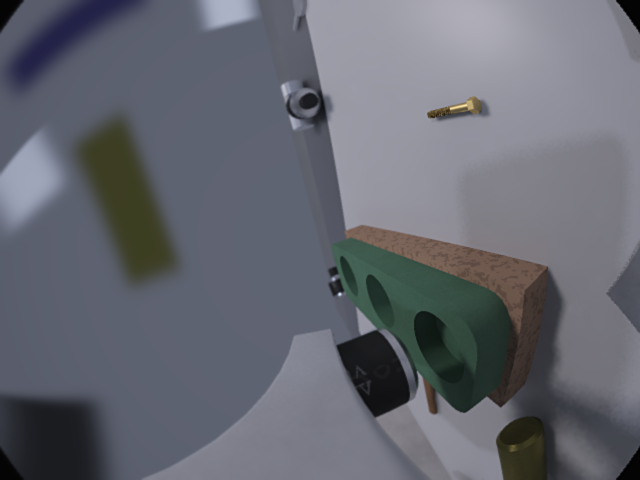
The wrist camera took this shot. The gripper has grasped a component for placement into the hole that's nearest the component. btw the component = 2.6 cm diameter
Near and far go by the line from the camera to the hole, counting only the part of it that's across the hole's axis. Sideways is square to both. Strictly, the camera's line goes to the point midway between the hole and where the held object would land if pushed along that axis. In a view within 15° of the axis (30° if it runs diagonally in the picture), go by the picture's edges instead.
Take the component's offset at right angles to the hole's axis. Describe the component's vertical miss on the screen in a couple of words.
Too far up
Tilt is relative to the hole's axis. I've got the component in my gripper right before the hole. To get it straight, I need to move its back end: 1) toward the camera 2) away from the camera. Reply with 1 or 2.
2
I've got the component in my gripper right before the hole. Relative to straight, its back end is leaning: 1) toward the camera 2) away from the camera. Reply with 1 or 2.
1
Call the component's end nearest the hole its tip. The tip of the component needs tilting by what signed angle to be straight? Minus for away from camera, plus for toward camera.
+2°
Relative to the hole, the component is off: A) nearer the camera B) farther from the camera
A
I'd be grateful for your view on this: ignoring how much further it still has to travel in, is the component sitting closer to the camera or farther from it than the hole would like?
closer
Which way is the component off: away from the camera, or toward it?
toward
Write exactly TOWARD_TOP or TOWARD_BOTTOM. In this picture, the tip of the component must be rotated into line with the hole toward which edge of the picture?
TOWARD_TOP
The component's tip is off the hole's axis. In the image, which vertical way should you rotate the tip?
Up
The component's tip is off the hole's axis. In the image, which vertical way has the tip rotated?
Down
